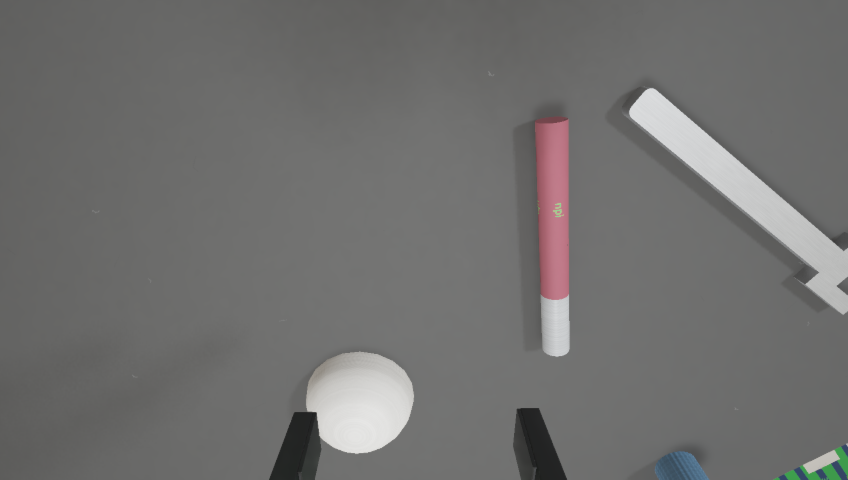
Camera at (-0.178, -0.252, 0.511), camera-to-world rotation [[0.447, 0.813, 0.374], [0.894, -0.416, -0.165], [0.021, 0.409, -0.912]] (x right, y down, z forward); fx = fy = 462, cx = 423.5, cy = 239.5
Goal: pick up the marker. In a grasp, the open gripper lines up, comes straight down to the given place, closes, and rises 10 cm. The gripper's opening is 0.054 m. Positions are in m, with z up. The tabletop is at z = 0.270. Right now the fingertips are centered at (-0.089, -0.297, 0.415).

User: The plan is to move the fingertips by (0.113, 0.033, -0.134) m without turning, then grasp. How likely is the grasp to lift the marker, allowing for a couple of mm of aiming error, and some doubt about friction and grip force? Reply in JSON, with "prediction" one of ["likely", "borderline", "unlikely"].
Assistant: {"prediction": "unlikely"}

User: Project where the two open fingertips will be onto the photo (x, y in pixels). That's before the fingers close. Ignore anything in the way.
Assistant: (502, 361) and (588, 360)
